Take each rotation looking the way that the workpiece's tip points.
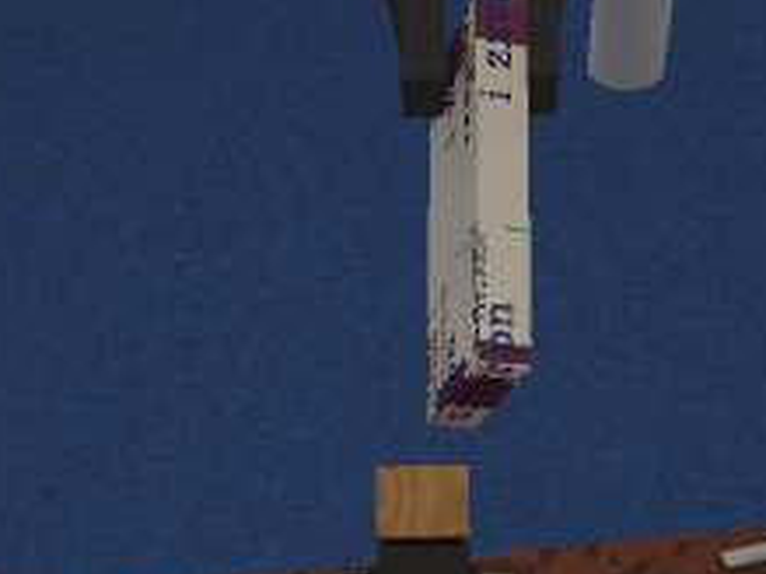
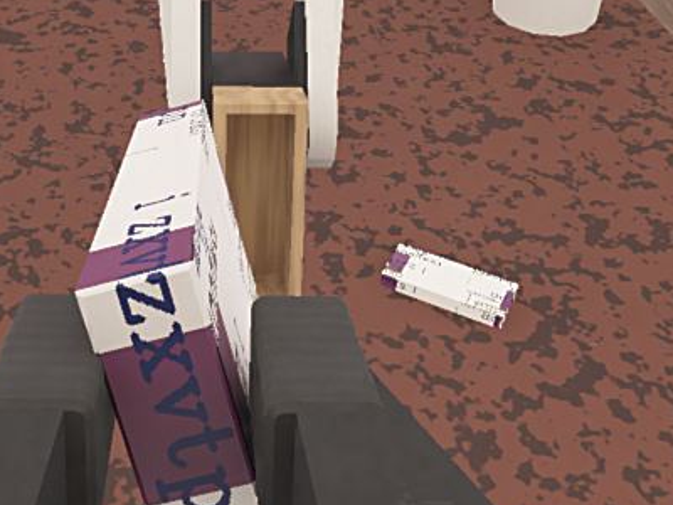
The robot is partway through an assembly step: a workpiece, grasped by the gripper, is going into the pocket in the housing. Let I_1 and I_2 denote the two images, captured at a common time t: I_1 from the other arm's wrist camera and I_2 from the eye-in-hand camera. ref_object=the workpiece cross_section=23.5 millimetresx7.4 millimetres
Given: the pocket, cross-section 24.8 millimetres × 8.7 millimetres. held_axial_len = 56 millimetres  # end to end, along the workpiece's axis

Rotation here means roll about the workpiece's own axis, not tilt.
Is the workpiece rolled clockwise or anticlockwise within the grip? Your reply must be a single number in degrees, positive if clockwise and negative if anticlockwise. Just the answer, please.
-16
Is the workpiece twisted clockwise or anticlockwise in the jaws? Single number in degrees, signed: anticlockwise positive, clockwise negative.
16
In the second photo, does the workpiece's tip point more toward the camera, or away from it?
away
